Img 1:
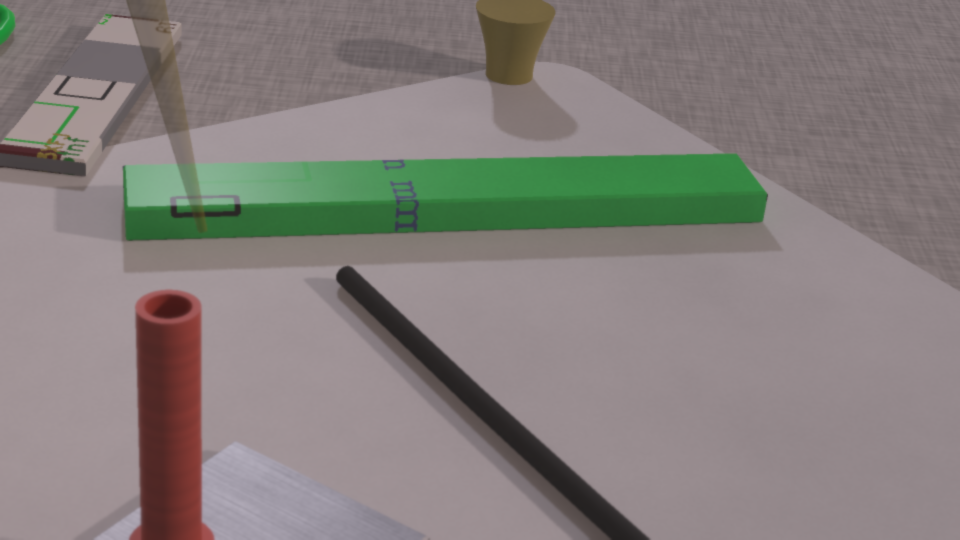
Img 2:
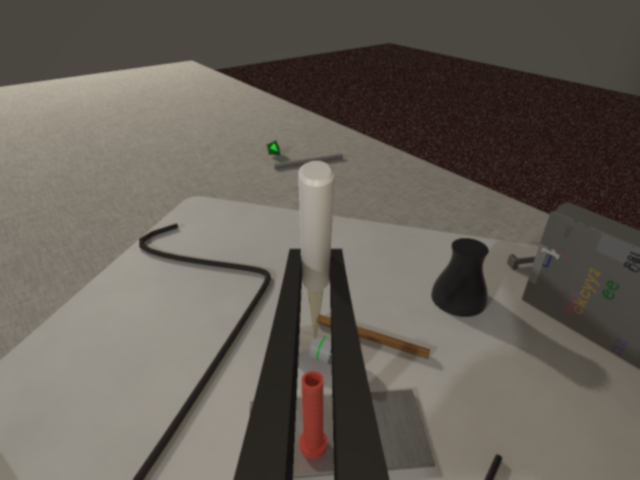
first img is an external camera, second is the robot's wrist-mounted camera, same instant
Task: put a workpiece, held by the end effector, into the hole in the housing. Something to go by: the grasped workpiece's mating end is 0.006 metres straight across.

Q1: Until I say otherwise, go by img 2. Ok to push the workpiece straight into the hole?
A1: Not yet. Tilt the workpiece's back end 18 degrees to the far side, pivoting on its tip. Shift the workpiece 1.3 mm left and 8.3 mm to the near side. Then guide it straight in.

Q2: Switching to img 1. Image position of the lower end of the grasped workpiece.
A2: (202, 231)

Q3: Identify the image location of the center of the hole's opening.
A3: (168, 306)

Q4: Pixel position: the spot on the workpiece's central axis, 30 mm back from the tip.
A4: (149, 12)

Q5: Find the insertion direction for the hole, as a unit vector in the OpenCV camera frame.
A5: [-0.08, 0.86, 0.50]

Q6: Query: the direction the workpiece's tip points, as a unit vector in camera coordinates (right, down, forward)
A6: [0.18, 0.93, 0.32]

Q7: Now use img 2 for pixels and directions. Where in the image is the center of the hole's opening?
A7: (312, 379)

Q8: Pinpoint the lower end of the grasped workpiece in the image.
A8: (315, 337)

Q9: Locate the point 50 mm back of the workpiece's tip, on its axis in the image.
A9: (315, 267)

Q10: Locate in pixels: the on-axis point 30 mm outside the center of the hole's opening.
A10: (311, 327)

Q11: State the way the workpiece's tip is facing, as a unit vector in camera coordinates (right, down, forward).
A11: [-0.01, 0.61, 0.79]

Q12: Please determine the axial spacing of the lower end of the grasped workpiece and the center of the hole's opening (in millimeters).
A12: 16.0 mm

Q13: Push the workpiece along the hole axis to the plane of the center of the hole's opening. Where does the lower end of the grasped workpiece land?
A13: (315, 364)

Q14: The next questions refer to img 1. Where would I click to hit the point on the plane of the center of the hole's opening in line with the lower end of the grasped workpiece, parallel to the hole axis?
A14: (203, 331)

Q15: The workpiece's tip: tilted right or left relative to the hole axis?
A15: right

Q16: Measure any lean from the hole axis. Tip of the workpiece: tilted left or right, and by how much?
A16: Right by 13°
